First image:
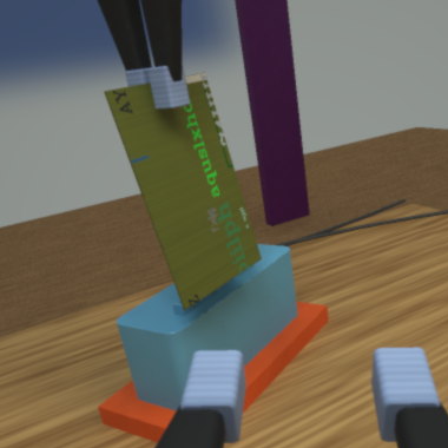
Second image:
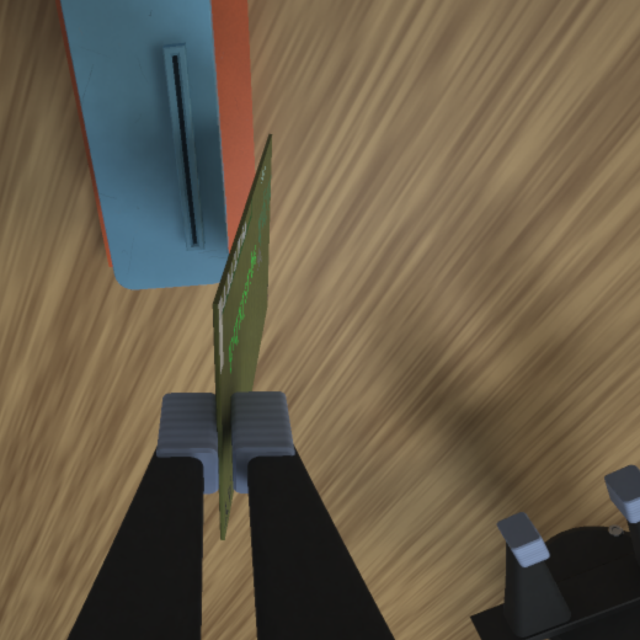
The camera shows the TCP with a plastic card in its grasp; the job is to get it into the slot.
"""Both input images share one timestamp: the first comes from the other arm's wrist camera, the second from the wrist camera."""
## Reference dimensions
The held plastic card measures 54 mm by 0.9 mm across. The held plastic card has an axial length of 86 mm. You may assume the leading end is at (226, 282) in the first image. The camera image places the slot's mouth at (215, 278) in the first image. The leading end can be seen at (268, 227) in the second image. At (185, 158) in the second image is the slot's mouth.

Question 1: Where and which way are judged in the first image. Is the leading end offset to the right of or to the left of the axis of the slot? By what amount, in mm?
right, 4.6 mm

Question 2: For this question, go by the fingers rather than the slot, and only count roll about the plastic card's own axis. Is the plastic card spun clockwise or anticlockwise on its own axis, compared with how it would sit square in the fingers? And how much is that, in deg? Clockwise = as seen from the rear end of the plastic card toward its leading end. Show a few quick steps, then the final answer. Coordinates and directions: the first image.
Across its leading end, its midline runs from (187, 308) to (259, 260)
Square in the fingers, that would run from (187, 308) to (259, 260)
So it's rolled about 0°
Final answer: 0°

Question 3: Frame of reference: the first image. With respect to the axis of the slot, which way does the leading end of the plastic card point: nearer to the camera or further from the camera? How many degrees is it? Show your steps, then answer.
If it were straight, the plastic card would be seen about 67° from end-on
It's seen about 74° from end-on
Its rear end leans 74 - 67 = 7° further from the camera, so its leading end points nearer to the camera
Final answer: nearer, 7°

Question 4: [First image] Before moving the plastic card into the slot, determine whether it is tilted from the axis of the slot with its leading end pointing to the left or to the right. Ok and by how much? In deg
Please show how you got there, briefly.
Leading end at (226, 282)
50 mm back along its center line: (189, 171)
If it were straight, that would be at (205, 169)
The difference has a component of 16.7 px to the left
At about 2.48 px/mm, that's 16.7 / 2.48 = 6.7 mm
Its rear end leans asin(6.7 / 50) = 8° that way, so its leading end points to the right
Final answer: right, 8°

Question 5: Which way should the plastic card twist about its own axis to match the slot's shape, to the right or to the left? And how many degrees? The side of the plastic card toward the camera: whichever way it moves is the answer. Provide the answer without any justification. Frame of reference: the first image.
right, 3°

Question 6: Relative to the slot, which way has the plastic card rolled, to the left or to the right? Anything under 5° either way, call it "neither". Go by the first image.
neither

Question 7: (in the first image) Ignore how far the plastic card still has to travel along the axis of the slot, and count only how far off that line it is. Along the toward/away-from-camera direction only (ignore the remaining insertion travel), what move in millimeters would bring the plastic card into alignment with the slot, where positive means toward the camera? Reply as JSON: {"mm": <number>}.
{"mm": -29.3}

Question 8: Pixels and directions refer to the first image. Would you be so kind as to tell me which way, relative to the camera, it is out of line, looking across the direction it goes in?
Toward the camera
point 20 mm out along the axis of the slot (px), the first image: (208, 240)
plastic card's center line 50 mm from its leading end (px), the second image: (246, 323)
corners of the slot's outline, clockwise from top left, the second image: (172, 59), (177, 59), (197, 242), (192, 242)
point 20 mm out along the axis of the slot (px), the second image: (182, 182)
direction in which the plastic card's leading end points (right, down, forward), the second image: [0.20, -0.55, 0.81]
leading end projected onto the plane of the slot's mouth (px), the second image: (265, 215)
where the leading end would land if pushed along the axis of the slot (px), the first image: (229, 300)

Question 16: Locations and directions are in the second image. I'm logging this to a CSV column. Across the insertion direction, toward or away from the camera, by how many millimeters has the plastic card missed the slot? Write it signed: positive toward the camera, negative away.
-19.1

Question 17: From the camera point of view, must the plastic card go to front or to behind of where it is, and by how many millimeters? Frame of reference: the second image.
To front, 19.1 mm

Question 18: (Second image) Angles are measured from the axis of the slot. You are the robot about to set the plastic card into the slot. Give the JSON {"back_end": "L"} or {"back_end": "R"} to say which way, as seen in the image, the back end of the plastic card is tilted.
{"back_end": "L"}

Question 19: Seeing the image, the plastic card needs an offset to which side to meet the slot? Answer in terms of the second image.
The left
